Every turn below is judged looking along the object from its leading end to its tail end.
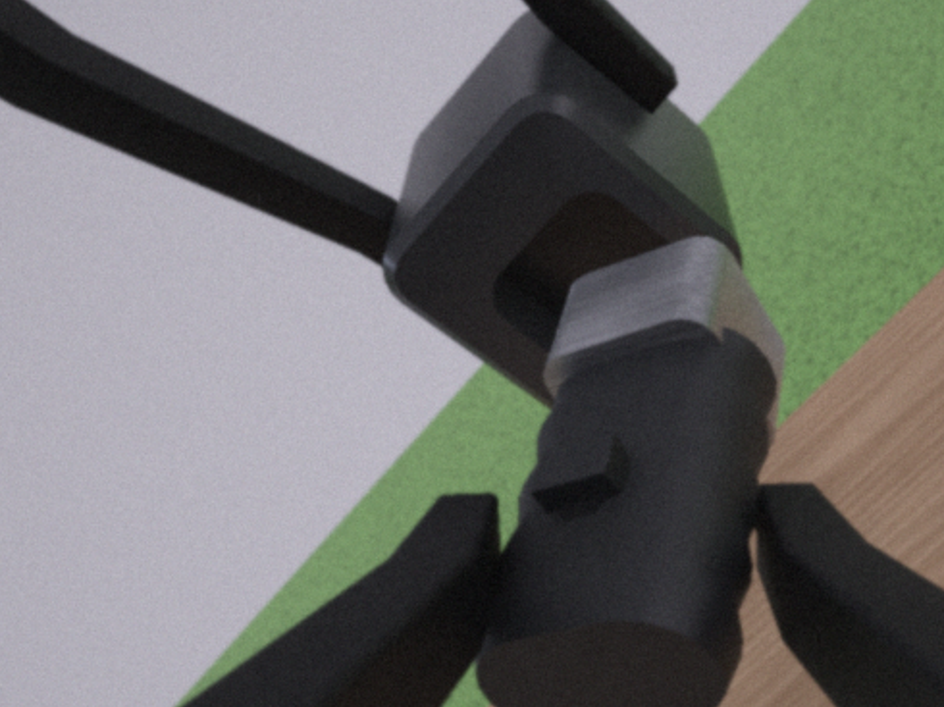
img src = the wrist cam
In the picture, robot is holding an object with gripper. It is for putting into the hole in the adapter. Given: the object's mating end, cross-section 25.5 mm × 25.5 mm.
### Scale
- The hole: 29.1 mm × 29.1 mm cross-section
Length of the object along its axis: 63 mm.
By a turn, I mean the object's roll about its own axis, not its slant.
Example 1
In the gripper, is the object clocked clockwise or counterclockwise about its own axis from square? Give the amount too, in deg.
Clockwise, 28°
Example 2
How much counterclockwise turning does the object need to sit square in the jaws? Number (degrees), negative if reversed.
28
